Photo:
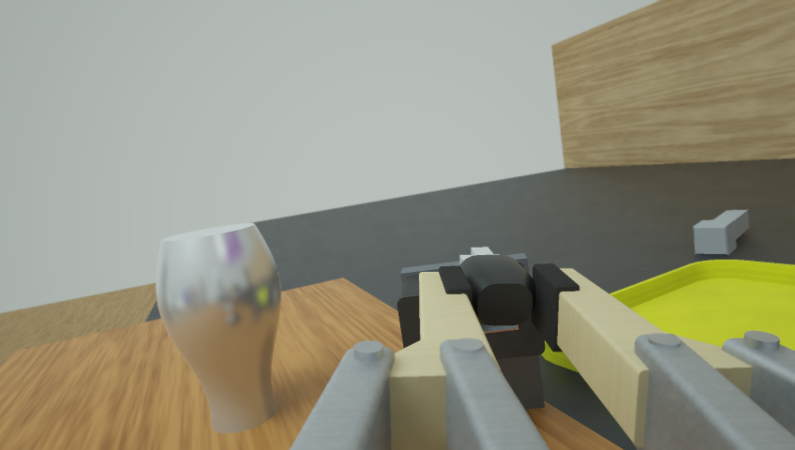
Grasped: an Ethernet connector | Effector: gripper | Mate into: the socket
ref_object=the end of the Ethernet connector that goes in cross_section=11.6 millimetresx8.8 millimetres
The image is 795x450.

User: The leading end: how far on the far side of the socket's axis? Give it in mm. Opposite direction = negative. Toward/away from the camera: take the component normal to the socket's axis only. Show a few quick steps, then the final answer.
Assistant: Leading end at [479, 265], socket at [497, 320]
Gap along the axis ≈ 10.0 mm
Pushed straight in, it lands at [477, 258]
Its miss has a component of 64.7 px to the near side
Scale that way ≈ 3.06 px/mm
Offset = 64.7 / 3.06 = 21.1 mm
Answer: -21.1
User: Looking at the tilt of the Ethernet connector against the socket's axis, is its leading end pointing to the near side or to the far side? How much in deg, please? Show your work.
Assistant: Leading end at [479, 265]
30 mm back along its center line: [500, 297]
If it were straight, that would be at [485, 291]
The difference has a component of 8.9 px to the far side
At about 4.02 px/mm, that's 8.9 / 4.02 = 2.2 mm
Its back end leans asin(2.2 / 30) = 4° that way, so its leading end points to the near side
Answer: 4° to the near side
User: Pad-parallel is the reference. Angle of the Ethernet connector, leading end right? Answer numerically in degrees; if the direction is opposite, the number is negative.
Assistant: 0
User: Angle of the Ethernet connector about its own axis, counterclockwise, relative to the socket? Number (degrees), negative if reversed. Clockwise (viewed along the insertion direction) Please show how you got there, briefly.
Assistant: Across its leading end, its midline runs from [459, 265] to [498, 264]
Matched to the socket, that would run from [459, 268] to [498, 262]
So it's rolled about 7° clockwise
Answer: -7
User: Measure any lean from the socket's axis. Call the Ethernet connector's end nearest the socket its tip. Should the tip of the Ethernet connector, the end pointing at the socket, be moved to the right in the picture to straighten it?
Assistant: Yes
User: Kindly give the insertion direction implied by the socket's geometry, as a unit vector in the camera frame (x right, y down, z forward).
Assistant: [0.10, -0.14, 0.99]
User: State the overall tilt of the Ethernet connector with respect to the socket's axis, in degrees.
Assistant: 7
